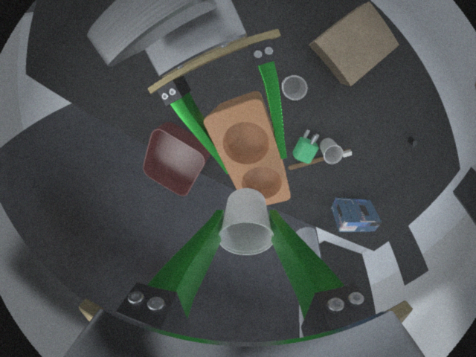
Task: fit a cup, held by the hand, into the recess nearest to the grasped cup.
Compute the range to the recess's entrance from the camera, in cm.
17.1 cm

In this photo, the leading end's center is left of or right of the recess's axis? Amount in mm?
left, 13.7 mm

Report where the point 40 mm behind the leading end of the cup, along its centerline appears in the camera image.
(246, 239)

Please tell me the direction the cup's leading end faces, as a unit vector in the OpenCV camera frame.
[0.01, -0.52, 0.86]

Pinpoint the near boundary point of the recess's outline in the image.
(262, 166)

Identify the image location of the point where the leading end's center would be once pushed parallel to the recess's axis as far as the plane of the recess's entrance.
(248, 185)

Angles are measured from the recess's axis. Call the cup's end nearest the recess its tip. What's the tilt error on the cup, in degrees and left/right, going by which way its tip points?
4° left

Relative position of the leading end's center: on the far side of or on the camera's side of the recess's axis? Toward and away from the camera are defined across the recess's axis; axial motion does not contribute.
far side

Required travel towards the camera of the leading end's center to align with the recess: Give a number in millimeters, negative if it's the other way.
2.1

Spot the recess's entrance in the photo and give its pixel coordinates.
(261, 184)

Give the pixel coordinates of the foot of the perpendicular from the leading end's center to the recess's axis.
(261, 202)

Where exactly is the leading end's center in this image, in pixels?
(246, 203)

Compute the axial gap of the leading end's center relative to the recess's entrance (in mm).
26.5 mm

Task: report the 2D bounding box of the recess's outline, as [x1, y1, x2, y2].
[241, 166, 281, 199]
